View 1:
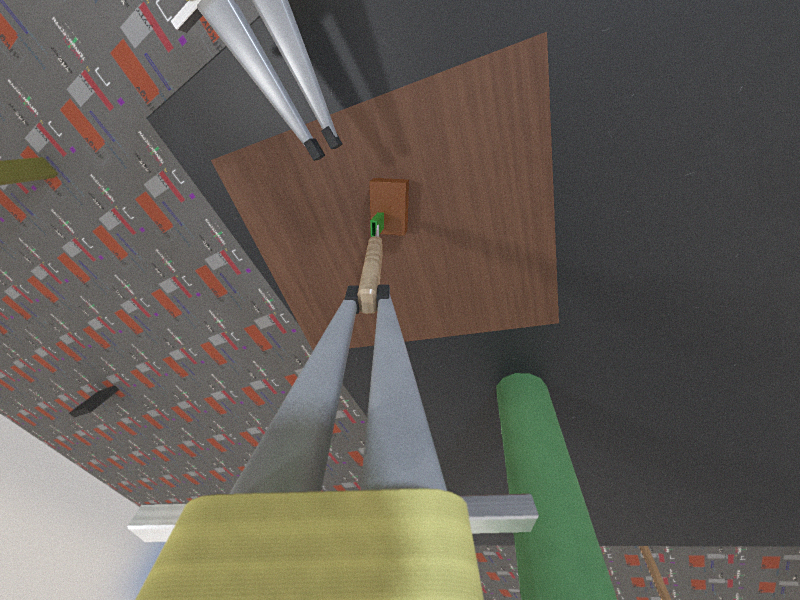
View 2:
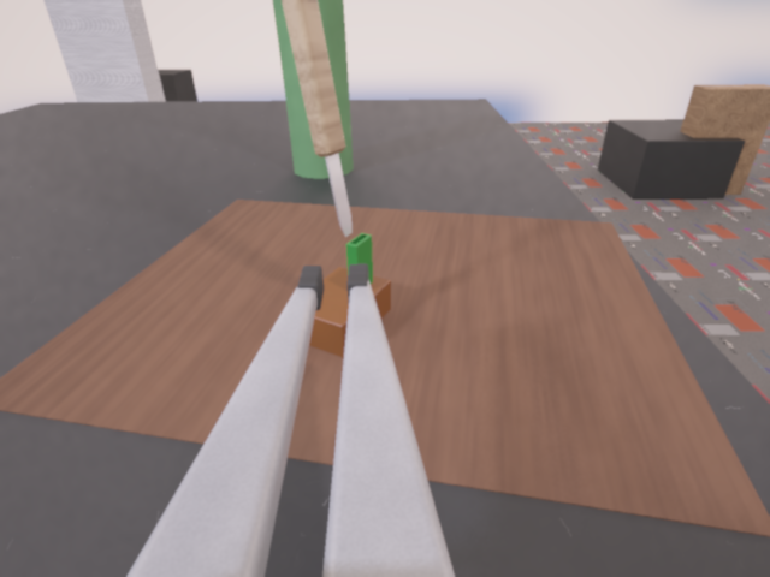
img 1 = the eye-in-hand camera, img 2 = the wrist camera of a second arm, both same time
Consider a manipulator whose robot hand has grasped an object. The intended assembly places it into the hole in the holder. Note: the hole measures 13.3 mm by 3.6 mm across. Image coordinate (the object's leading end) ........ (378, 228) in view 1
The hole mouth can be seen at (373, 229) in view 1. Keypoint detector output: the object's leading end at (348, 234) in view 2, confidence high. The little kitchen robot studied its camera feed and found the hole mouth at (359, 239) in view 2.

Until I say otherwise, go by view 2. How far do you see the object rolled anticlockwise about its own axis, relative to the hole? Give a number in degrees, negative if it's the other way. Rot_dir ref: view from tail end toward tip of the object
+3
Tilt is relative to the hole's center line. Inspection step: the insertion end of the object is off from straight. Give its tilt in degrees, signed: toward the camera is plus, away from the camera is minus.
7°
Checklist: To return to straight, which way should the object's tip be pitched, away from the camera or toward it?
The tip should be pitched 7° away from the camera.
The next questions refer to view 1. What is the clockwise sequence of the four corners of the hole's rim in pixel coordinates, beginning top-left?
(371, 222), (375, 222), (375, 235), (372, 235)
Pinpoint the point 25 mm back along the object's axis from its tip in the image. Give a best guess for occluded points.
(377, 237)
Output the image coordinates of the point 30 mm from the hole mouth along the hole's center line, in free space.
(365, 239)
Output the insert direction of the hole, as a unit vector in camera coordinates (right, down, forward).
[0.17, -0.51, 0.84]
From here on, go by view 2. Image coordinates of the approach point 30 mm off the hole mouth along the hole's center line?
(356, 186)
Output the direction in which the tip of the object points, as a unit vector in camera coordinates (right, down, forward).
[0.16, 0.90, 0.41]
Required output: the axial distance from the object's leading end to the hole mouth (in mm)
2.3
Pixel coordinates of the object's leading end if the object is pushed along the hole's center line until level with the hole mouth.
(348, 238)
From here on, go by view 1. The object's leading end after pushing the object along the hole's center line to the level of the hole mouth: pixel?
(379, 227)
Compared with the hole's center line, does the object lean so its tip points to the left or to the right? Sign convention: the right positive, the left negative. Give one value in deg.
-11
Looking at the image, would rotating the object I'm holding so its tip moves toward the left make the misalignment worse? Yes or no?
Yes
